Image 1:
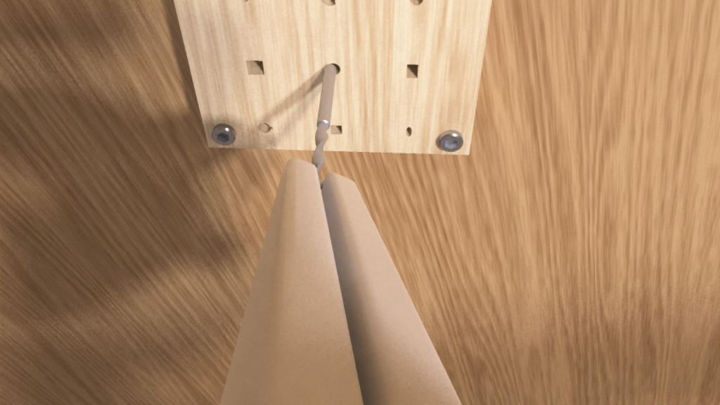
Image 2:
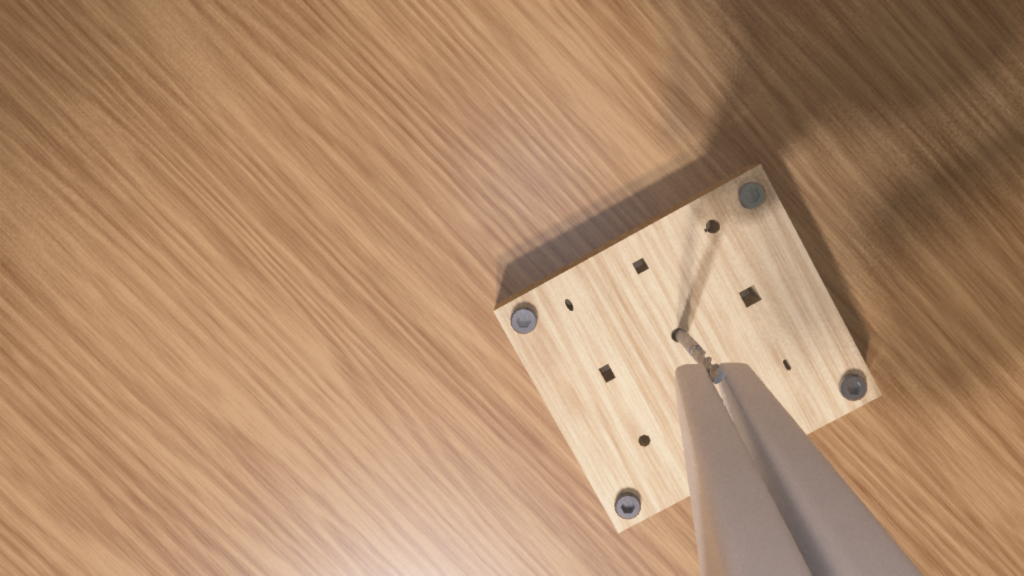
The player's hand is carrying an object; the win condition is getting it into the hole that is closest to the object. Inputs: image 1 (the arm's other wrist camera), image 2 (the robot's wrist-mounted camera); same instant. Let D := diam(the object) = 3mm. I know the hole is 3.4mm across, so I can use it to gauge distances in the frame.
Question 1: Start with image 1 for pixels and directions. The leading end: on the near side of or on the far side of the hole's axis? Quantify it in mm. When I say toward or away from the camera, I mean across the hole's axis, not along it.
0.3 mm to the near side
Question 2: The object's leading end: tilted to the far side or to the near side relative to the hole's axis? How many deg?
0°
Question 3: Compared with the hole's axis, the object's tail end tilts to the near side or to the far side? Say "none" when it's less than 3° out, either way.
none
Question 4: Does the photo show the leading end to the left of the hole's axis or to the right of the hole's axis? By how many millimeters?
0.7 mm left
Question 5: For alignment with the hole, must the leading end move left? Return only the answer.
no
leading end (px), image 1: (330,68)
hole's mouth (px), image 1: (333,69)
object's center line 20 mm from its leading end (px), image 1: (324,119)
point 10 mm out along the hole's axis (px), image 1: (329,93)
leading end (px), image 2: (681,335)
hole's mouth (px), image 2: (678,335)
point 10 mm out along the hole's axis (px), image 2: (685,341)
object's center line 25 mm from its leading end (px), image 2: (698,353)
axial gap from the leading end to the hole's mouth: 0.2 mm
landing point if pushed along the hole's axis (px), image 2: (681,335)
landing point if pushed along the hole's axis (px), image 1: (330,68)
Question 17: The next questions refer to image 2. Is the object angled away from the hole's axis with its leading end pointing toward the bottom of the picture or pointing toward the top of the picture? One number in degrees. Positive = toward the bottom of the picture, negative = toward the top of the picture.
0
